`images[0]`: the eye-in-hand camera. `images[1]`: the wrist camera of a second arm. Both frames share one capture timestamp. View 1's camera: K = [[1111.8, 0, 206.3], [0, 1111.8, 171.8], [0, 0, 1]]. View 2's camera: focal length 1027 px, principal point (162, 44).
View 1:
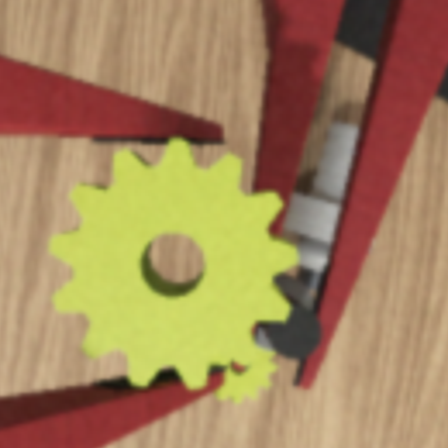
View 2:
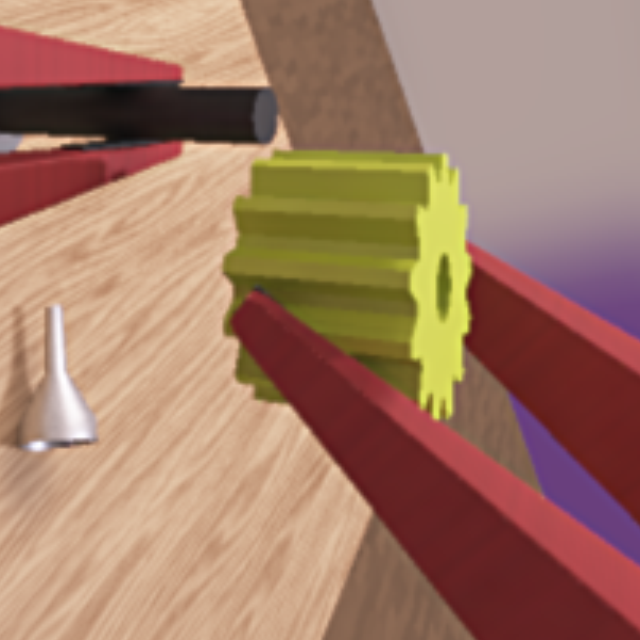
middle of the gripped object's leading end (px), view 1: (179, 253)
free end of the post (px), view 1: (294, 332)
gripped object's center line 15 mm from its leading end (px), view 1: (175, 261)
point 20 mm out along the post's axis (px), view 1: (306, 345)
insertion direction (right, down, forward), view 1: [0.01, 0.06, 1.00]
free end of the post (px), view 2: (266, 116)
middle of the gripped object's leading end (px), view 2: (271, 272)
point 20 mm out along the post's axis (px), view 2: (412, 120)
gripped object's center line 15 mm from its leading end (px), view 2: (387, 282)
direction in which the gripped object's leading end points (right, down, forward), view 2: [-0.89, 0.02, 0.46]
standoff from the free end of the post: 4 mm
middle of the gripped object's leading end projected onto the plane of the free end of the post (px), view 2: (246, 269)
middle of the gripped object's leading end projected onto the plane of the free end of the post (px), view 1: (179, 253)
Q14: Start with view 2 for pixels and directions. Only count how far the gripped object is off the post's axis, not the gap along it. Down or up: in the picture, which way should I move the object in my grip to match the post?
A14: up
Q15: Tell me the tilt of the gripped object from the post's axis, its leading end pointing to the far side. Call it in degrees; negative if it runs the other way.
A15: -3
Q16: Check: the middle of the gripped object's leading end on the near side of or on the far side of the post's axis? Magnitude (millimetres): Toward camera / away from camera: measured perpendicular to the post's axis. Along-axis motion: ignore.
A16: 4 mm to the near side
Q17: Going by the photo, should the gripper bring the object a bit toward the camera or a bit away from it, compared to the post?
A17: A bit away from the camera, 4 mm.
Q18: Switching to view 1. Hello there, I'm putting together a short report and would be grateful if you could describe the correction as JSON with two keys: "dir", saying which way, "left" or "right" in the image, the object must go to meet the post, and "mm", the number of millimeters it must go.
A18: {"dir": "right", "mm": 17}
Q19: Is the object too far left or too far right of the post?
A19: left
